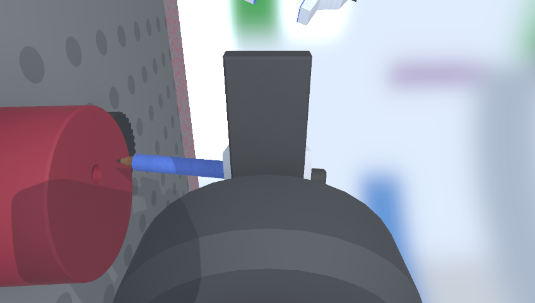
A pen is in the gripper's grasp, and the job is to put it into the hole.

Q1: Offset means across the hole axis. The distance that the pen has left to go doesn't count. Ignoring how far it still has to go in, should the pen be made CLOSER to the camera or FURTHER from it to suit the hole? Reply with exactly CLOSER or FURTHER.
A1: FURTHER
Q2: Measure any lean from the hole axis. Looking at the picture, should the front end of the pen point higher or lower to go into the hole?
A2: lower
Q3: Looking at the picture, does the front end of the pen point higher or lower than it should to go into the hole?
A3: higher
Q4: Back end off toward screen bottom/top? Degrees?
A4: Toward screen bottom, 6°
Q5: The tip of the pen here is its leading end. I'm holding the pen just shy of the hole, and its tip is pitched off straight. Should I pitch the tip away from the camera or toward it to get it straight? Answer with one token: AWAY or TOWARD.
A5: TOWARD
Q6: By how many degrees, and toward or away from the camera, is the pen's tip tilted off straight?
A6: 10 degrees, away from the camera.
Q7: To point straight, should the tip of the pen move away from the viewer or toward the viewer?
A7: toward
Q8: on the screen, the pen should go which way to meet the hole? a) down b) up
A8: a
